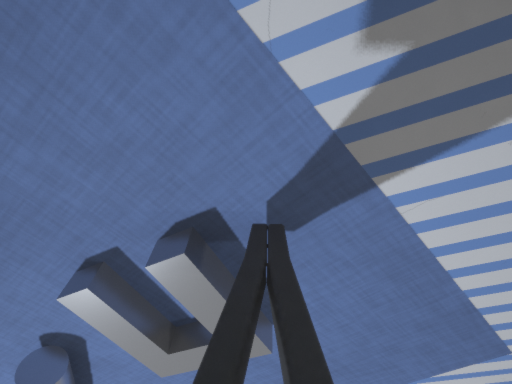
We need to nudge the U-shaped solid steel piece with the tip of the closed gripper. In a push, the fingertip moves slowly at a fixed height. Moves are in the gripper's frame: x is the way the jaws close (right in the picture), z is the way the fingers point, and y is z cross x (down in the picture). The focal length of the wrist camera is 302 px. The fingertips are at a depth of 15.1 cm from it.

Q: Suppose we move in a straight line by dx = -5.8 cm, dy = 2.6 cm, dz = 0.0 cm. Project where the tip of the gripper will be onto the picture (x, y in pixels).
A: (163, 270)

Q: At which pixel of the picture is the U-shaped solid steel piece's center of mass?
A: (180, 318)

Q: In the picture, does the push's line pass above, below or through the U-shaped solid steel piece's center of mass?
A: Above it

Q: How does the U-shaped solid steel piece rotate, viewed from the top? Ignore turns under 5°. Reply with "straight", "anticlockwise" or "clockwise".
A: anticlockwise

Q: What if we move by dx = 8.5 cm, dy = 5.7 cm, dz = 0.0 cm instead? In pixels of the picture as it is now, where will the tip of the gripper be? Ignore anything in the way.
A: (409, 314)

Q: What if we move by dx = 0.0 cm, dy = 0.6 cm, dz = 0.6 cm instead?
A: (267, 240)

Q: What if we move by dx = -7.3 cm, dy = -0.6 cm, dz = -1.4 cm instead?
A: (110, 245)
